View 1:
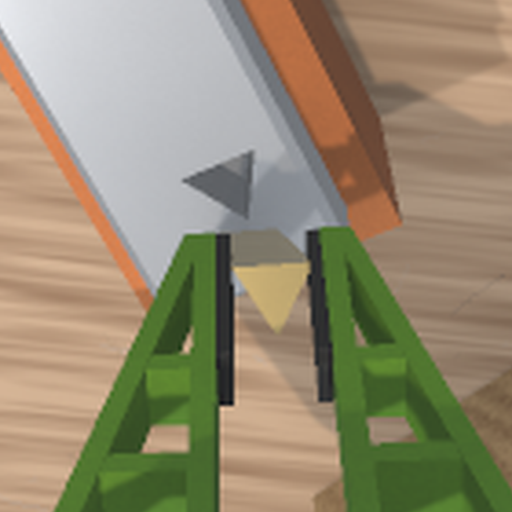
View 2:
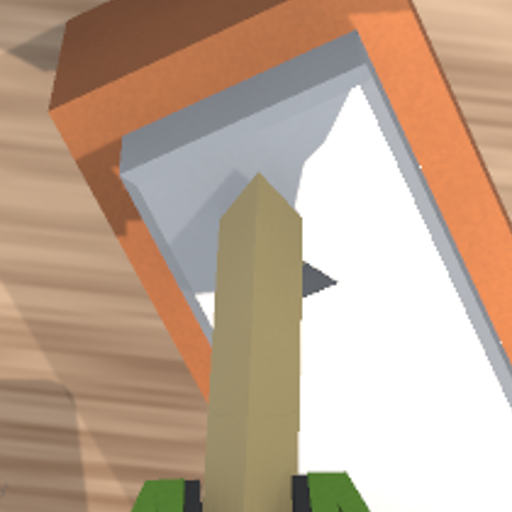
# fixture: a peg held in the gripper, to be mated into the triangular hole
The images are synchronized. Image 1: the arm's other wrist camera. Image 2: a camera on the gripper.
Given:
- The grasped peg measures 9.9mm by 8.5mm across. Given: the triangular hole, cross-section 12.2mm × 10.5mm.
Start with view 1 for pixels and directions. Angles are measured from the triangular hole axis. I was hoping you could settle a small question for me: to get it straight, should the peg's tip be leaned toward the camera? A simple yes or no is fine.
Yes
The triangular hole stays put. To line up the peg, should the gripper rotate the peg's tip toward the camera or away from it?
Rotate the tip 27° toward the camera.
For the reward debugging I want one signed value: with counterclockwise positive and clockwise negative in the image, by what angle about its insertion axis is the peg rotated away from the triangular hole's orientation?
-22°
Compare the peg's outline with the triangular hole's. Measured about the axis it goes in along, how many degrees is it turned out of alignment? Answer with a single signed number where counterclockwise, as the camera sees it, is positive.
-22 degrees
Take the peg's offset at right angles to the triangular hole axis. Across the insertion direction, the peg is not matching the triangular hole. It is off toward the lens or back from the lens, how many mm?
Back from the lens, 10.5 mm.
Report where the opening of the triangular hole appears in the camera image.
x=227, y=183
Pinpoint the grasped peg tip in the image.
x=245, y=250
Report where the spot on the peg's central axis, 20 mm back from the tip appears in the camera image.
x=256, y=264
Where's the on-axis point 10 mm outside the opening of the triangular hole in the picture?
x=228, y=218
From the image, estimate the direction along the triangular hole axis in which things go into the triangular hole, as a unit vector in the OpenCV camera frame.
[0.02, -0.42, 0.91]
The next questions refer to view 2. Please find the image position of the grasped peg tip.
x=260, y=203
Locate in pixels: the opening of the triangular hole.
x=281, y=278
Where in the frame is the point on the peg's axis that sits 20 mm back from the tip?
x=254, y=344
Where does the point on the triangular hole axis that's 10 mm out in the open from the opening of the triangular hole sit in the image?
x=285, y=316
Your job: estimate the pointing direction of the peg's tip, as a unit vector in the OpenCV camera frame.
[0.07, -0.78, 0.62]
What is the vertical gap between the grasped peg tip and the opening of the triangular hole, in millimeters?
1.8
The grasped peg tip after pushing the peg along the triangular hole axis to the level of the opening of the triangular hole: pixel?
x=260, y=197
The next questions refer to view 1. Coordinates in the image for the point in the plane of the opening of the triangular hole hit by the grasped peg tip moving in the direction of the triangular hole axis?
x=245, y=243
